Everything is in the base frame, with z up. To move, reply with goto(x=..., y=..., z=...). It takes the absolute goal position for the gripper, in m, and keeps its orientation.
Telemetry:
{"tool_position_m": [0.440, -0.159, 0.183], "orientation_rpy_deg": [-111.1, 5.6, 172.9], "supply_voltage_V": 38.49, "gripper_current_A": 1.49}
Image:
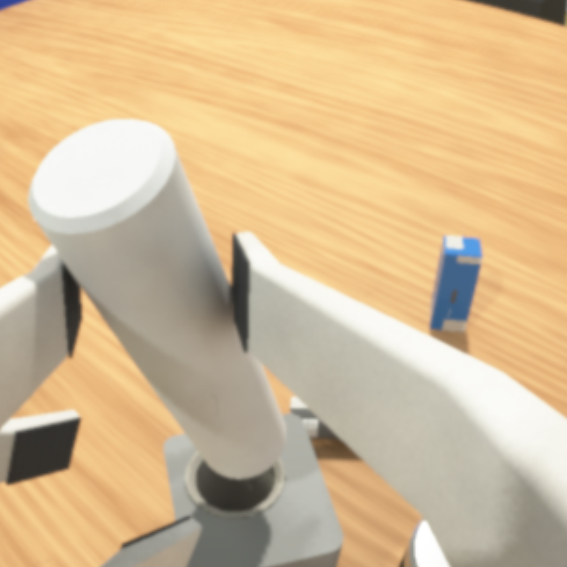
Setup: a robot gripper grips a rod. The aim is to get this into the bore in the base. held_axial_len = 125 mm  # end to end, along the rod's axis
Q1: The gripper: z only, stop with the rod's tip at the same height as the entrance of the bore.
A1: goto(x=0.440, y=-0.159, z=0.158)
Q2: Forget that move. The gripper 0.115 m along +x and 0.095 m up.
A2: goto(x=0.555, y=-0.159, z=0.278)
